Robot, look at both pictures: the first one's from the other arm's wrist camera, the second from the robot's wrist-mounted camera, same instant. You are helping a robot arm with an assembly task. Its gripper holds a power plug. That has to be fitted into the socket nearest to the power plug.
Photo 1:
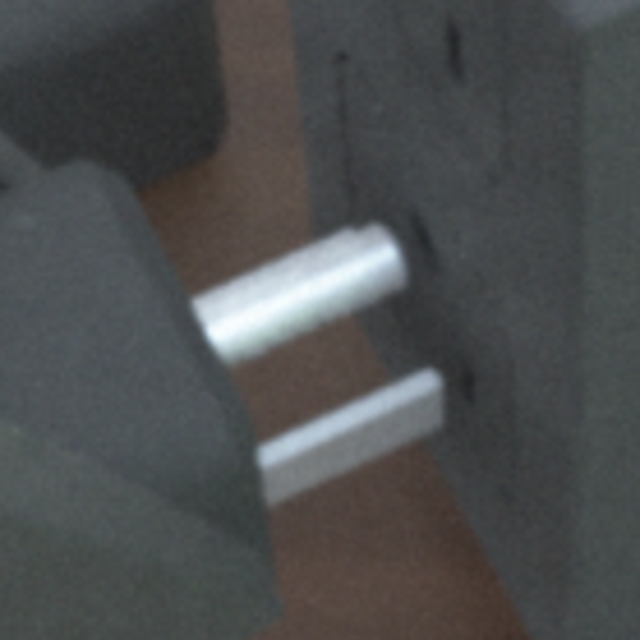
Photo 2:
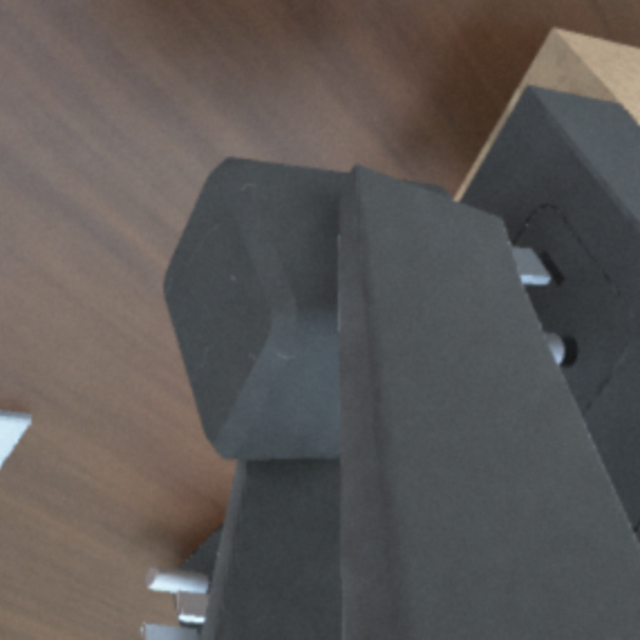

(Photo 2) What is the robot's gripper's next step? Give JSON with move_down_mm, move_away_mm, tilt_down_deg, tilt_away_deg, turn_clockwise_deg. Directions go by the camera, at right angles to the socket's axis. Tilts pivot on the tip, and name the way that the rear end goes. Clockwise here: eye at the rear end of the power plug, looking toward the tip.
{"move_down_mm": 0.0, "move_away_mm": 0.0, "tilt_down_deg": 0, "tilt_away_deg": 0, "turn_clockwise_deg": 0}
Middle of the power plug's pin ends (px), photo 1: (399, 291)
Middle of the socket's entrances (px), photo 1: (426, 279)
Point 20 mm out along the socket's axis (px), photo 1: (171, 394)
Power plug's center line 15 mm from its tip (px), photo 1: (208, 379)
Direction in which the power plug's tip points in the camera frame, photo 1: [0.89, -0.40, 0.21]
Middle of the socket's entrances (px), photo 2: (547, 321)
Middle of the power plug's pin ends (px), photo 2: (536, 321)
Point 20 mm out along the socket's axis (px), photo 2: (441, 314)
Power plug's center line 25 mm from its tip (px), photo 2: (399, 312)
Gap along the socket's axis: 2.2 mm
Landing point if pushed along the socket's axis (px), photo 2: (547, 321)
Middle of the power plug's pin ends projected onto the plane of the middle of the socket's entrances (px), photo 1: (426, 279)
